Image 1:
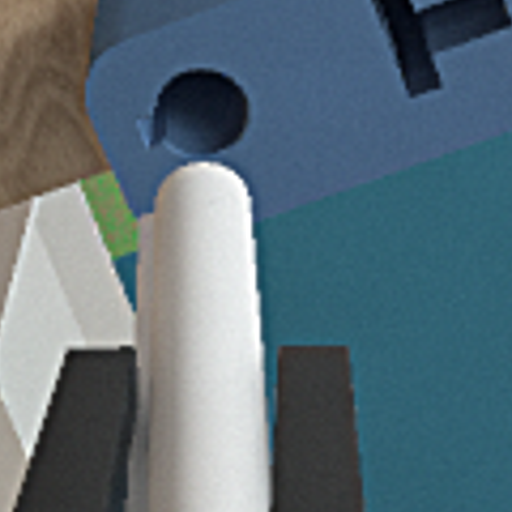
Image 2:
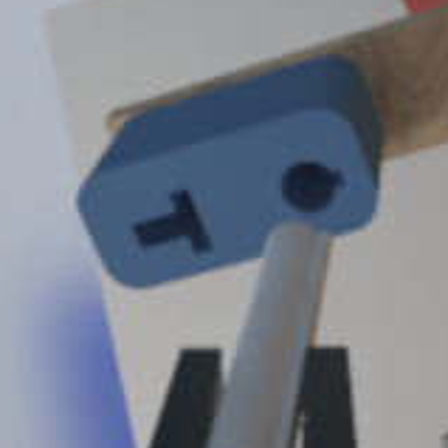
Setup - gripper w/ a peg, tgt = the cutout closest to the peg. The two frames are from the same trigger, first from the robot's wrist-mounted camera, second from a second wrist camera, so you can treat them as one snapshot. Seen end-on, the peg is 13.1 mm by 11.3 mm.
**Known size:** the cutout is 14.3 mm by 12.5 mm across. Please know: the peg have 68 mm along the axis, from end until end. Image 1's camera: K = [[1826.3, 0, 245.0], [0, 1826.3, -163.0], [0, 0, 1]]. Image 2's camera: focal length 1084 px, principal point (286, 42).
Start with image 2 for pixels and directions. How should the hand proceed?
It's lined up and straight, so slide it straight in.
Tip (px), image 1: (202, 206)
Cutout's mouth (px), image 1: (200, 113)
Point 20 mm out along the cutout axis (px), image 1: (202, 179)
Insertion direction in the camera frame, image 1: [-0.03, -0.26, 0.96]
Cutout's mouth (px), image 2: (309, 187)
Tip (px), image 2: (295, 246)
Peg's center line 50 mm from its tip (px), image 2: (256, 406)
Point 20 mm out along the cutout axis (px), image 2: (299, 231)
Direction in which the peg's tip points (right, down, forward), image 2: [0.13, -0.32, 0.94]
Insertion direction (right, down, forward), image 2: [0.13, -0.32, 0.94]
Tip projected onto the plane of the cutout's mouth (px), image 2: (309, 186)
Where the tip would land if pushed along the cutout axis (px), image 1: (200, 115)
